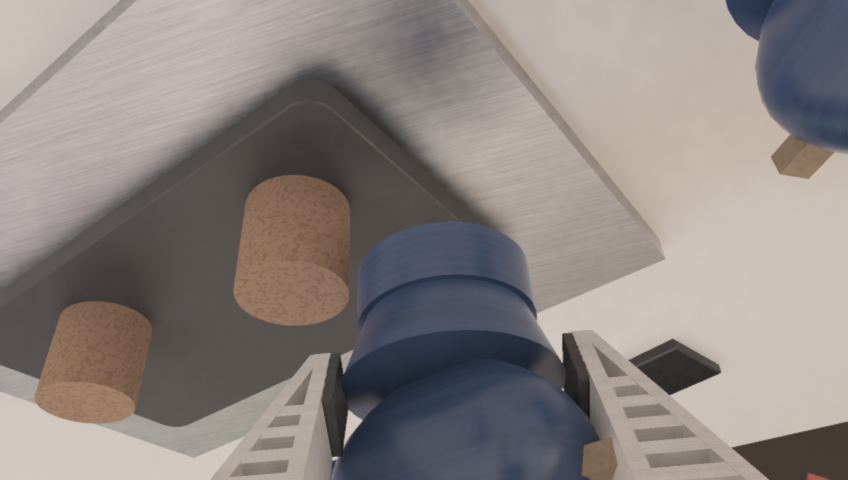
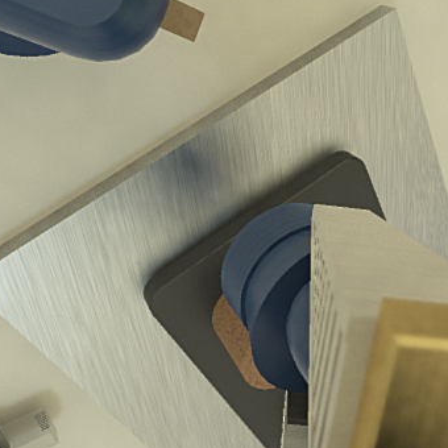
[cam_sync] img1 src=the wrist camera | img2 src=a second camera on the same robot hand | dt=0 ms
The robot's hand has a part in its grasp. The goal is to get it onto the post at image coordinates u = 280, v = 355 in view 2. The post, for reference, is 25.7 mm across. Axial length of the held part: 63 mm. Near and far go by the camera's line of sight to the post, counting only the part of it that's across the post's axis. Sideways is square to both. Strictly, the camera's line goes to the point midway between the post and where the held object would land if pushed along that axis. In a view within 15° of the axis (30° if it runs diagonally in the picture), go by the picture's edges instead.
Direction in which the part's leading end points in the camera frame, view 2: [-0.48, -0.41, 0.78]
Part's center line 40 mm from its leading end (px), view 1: [458, 453]
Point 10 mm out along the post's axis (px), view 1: [289, 333]
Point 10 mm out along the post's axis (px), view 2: [295, 376]
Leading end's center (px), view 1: [443, 275]
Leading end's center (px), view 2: [283, 263]
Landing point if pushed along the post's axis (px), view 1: [442, 269]
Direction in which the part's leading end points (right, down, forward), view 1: [-0.05, -0.78, 0.62]
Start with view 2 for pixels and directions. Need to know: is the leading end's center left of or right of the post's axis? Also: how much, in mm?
Right, 17.4 mm
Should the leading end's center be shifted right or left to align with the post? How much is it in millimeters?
Left, 17.4 mm
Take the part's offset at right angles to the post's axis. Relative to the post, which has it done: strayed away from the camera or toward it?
toward
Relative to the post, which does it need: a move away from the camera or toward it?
away
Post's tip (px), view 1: [292, 295]
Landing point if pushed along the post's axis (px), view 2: [280, 260]
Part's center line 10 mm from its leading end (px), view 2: [300, 281]
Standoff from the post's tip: 1.7 mm
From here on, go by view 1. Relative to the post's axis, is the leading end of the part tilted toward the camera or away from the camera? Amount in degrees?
0 degrees
